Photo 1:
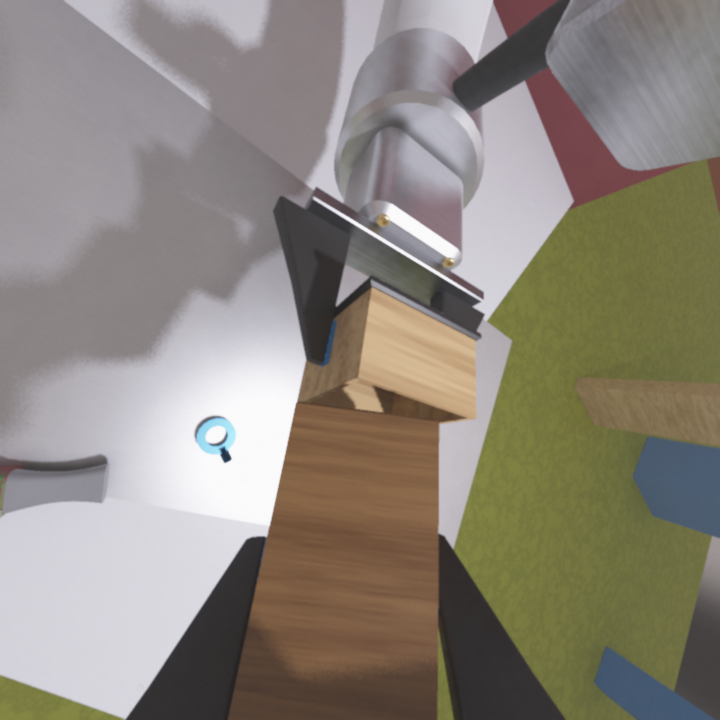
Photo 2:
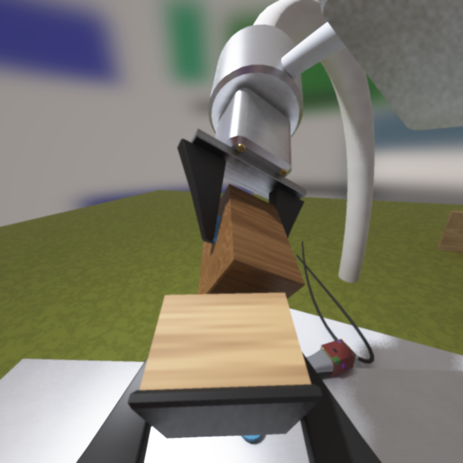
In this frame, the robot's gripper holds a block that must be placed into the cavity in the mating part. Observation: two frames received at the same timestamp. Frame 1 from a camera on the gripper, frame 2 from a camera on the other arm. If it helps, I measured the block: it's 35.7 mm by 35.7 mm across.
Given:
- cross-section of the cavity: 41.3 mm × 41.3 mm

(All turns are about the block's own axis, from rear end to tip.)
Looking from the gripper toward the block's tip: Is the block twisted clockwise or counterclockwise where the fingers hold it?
Clockwise
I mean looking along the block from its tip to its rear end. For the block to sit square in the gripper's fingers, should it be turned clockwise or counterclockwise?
Clockwise
